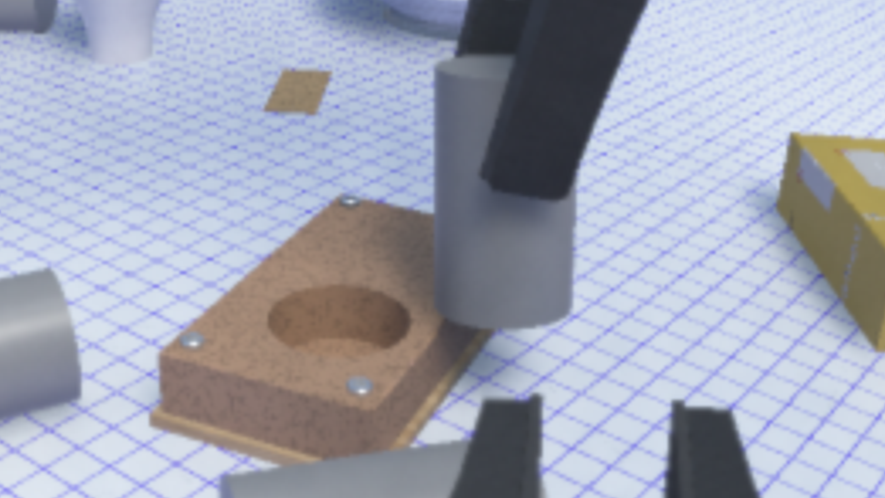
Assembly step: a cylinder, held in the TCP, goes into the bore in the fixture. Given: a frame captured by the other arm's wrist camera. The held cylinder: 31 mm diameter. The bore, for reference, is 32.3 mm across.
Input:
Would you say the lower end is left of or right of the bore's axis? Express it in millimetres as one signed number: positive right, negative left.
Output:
+36
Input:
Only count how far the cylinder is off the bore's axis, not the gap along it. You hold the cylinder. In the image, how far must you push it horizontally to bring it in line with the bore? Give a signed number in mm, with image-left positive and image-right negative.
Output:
+36 mm
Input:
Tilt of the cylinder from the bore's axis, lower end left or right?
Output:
right
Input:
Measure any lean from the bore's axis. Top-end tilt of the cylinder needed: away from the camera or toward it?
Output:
The top end needs tilting 9° toward the camera.
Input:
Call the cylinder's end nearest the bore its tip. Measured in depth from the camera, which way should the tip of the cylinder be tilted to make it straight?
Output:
Away from the camera
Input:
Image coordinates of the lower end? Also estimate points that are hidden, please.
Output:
[503, 304]
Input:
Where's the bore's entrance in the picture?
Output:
[339, 319]
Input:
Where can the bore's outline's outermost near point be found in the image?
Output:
[333, 357]
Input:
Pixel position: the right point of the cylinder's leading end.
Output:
[572, 305]
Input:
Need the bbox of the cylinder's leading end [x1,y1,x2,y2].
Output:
[434, 282, 571, 329]
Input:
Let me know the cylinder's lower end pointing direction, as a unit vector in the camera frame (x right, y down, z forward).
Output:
[-0.01, 0.90, 0.43]
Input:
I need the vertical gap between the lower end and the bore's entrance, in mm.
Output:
5 mm
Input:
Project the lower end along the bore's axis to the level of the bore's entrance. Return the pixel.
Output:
[501, 323]
